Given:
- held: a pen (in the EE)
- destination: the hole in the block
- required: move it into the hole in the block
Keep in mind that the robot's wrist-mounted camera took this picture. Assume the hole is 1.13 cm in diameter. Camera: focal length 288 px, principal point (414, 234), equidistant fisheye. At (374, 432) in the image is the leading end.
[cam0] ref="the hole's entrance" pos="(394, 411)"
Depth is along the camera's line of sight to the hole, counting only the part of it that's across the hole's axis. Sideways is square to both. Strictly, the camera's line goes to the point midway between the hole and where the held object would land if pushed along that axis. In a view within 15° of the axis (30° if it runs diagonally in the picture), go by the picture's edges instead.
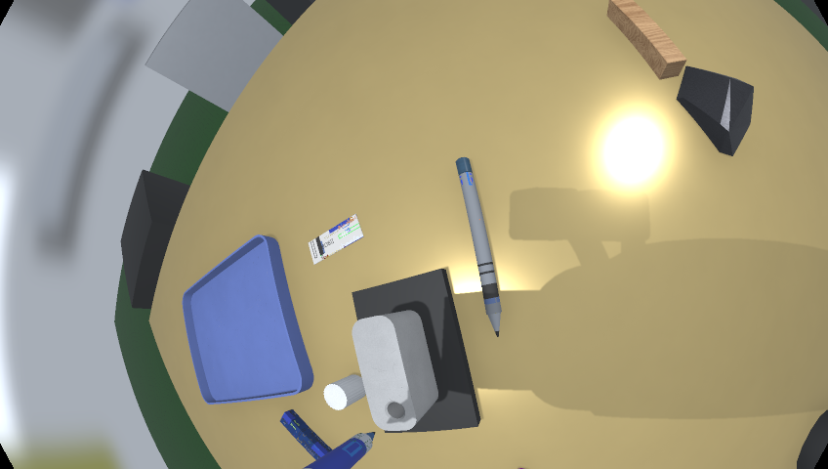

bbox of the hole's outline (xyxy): [386, 402, 403, 419]
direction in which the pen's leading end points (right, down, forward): [0.12, 0.42, 0.90]
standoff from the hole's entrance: 14 mm
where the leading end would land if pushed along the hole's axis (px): (384, 423)
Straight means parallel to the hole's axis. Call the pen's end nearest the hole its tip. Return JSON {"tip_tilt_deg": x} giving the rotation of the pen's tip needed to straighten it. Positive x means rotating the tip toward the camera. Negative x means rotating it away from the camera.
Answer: {"tip_tilt_deg": 20}
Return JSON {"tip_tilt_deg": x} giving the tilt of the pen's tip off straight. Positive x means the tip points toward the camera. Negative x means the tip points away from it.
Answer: {"tip_tilt_deg": -20}
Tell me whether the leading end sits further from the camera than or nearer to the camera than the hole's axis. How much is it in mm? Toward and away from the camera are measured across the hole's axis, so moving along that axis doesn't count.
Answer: further, 13 mm
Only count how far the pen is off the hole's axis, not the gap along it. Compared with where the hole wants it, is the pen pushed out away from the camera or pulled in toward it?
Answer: Pushed out
